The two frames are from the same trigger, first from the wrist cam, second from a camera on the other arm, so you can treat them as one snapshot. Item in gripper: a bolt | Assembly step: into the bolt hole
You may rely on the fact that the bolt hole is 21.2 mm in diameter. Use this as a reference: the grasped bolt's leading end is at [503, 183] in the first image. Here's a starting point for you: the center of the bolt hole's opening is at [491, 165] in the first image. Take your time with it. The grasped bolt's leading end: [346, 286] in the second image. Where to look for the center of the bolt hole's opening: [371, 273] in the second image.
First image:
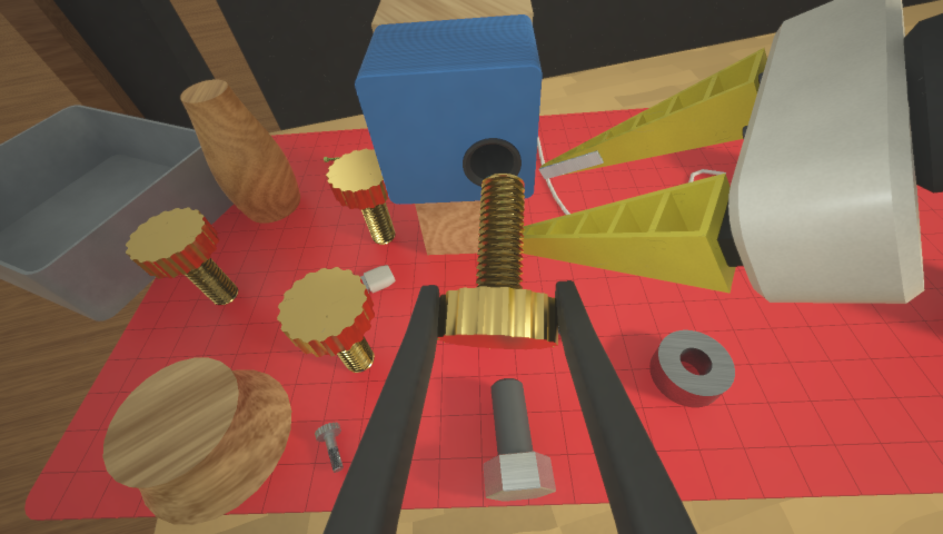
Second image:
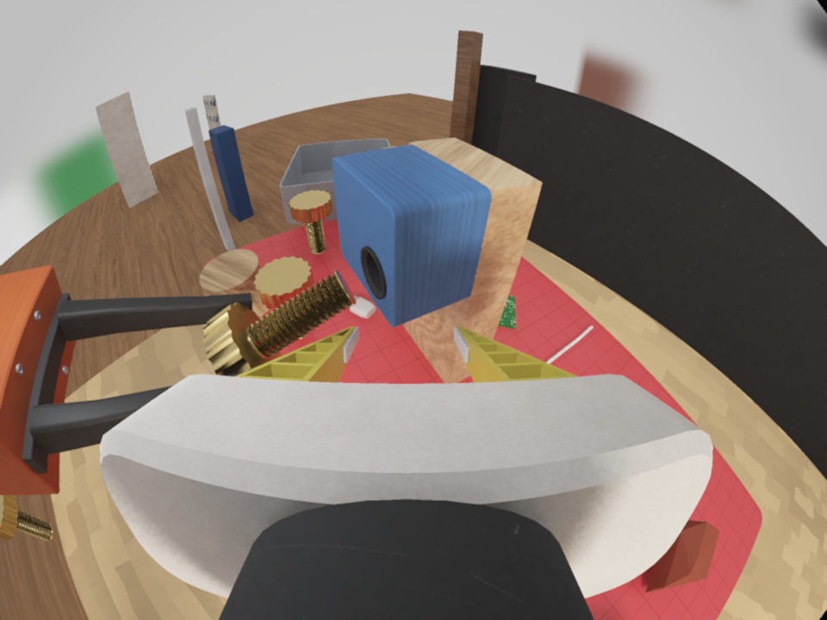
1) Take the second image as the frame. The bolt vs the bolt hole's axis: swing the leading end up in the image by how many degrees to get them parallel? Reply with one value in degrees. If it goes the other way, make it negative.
-12
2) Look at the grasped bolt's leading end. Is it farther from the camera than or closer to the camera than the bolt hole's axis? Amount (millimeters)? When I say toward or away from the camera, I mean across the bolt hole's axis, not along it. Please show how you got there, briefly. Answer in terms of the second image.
The second image: leading end at [346, 286], bolt hole at [371, 273]
The first image: leading end at [503, 183], bolt hole at [491, 165]
Let g be the gap along the axis, d the offset away from the second image's camera, and s the offset downward in the second image
s ≈ 2.1 mm
In the second image it looks 13.2 mm out along the axis: 0.96 g + 0.29 d = 13.2
In the first image it looks 4.7 mm across the axis (right is positive): -0.73 d + 0.68 s = 4.7
Solving: g = 15.1 mm, d = -4.5 mm
Answer: Closer, 4.5 mm
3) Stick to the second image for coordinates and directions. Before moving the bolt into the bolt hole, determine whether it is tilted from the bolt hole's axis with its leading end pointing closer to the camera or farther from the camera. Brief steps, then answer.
If it were straight, the bolt would be seen about 78° from end-on
It's seen about 95° from end-on
Its rear end leans 95 - 78 = 17° farther from the camera, so its leading end points closer to the camera
Answer: Closer
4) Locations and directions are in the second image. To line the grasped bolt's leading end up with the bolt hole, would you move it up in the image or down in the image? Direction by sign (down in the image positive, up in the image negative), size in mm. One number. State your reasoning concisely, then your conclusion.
Leading end at [346, 286], bolt hole at [371, 273]
Gap along the axis ≈ 15.2 mm
Pushed straight in, it lands at [375, 276]
Its miss has a component of 4.1 px down in the image
Scale that way ≈ 2.0 px/mm
Offset = 4.1 / 2.0 = 2.0 mm
Answer: -2.0
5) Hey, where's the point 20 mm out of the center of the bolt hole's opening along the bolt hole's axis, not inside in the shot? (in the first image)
[492, 193]
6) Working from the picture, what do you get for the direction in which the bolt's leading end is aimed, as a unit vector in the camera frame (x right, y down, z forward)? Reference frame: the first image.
[0.06, -0.95, 0.29]
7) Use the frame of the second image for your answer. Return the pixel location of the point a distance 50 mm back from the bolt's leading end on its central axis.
[264, 338]
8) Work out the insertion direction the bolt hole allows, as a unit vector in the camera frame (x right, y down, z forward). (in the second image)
[0.87, -0.34, 0.35]
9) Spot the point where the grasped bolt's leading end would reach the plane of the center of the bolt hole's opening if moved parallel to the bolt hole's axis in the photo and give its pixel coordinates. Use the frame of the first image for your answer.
[501, 162]
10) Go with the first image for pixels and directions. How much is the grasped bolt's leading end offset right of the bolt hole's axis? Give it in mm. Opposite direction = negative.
4.7
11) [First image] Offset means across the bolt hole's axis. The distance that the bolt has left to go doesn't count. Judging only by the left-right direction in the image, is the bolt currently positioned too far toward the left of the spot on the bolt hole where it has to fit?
No
